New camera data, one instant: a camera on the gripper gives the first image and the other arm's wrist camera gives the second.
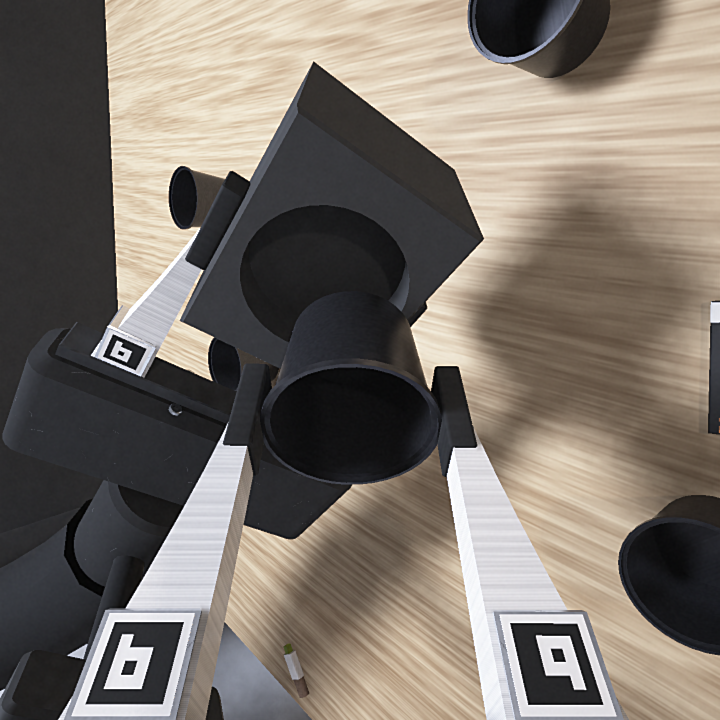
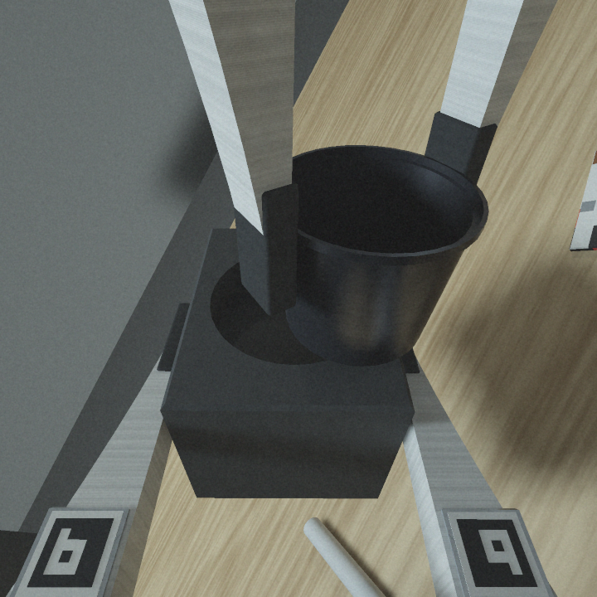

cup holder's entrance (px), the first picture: [325, 286]
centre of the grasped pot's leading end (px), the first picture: [352, 341]
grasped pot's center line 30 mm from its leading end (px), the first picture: [351, 408]
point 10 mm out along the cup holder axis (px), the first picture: [323, 304]
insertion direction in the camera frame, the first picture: [0.00, -0.66, 0.75]
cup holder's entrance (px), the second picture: [294, 297]
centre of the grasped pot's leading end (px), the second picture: [353, 311]
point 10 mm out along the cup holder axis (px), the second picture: [294, 273]
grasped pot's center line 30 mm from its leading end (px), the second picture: [368, 222]
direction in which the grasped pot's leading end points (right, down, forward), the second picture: [-0.02, 0.72, 0.69]
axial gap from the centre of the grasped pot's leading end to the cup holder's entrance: 4.7 mm
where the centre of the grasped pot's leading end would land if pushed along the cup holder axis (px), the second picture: [351, 322]
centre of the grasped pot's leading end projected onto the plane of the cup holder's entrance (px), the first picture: [352, 332]
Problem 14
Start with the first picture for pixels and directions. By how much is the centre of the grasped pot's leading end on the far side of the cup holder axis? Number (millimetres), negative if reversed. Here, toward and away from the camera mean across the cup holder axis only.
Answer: 17.6
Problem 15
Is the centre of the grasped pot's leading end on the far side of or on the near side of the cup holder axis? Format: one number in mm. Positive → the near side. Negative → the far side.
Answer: -17.6
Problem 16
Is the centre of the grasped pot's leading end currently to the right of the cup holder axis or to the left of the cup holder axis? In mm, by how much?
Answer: right, 9.6 mm
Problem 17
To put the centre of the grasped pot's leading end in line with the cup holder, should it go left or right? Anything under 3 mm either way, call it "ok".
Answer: left
